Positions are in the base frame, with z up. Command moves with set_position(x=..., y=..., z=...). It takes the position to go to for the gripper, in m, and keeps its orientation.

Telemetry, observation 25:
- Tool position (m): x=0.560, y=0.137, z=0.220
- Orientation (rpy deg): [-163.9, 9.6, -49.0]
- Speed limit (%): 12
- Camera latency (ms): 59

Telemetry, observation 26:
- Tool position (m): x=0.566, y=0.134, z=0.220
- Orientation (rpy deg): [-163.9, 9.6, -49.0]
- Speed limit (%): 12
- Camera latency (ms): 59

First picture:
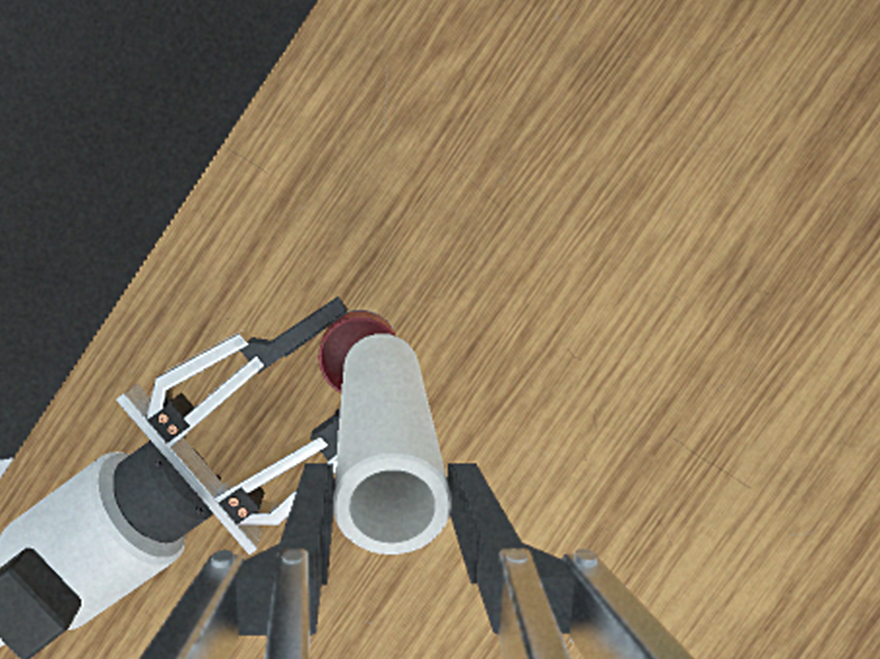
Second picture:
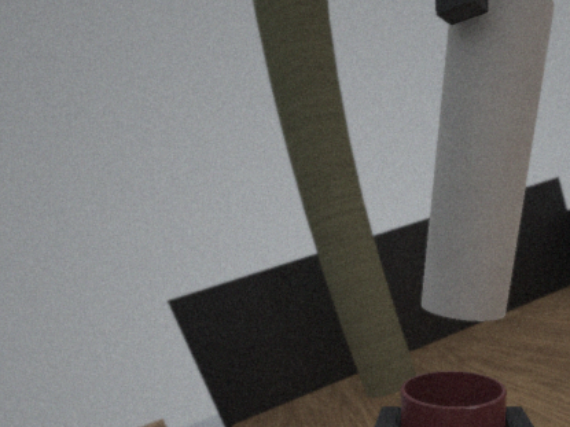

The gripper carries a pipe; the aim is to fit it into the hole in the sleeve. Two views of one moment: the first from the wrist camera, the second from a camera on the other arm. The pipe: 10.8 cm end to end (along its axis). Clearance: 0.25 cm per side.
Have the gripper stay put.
set_position(x=0.566, y=0.134, z=0.220)
